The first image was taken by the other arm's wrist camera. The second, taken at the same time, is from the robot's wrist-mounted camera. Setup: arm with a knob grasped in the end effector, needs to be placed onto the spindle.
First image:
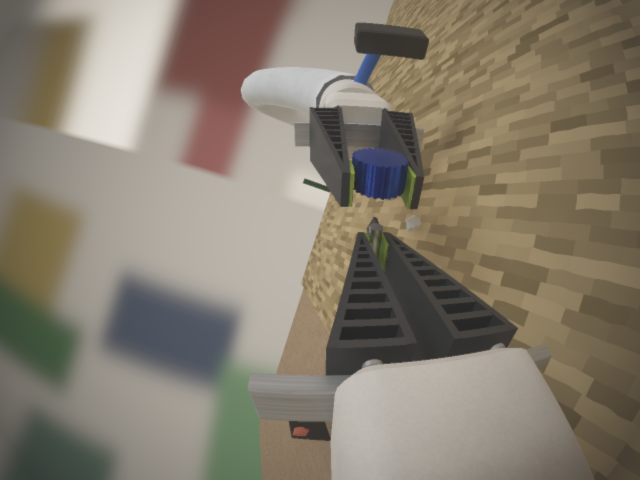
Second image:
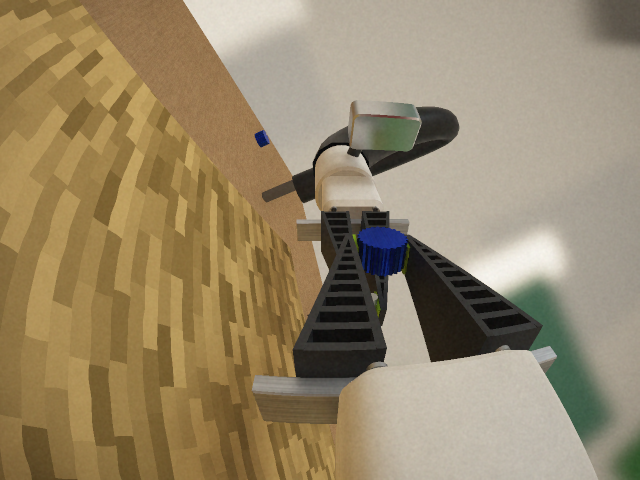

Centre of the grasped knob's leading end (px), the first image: x=377, y=186
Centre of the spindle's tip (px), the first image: x=376, y=226
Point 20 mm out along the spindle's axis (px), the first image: x=381, y=191
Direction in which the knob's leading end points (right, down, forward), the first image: [0.00, 0.79, 0.61]
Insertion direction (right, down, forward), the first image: [0.00, 0.81, 0.59]
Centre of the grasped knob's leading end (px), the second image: x=379, y=262
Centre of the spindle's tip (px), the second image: x=371, y=296
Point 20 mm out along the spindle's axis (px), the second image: x=375, y=267
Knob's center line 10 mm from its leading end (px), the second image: x=381, y=245
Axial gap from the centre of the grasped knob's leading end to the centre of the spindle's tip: 22.7 mm
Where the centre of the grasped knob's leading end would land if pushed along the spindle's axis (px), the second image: x=375, y=296
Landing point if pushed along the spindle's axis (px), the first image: x=372, y=227
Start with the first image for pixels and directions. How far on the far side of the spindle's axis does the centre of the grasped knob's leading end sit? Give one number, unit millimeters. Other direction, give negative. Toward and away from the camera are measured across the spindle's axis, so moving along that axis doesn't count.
-0.7
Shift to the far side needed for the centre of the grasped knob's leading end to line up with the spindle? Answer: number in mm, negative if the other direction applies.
0.7
